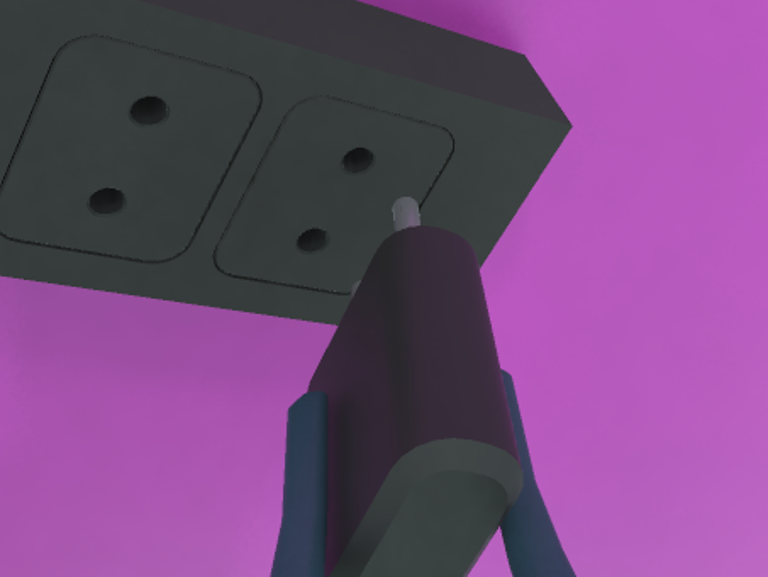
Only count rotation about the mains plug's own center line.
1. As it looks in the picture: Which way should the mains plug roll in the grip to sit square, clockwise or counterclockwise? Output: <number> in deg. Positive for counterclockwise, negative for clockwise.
30.4
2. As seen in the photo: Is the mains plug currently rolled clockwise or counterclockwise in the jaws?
clockwise
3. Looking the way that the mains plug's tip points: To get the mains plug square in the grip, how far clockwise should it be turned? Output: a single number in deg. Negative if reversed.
-30.4
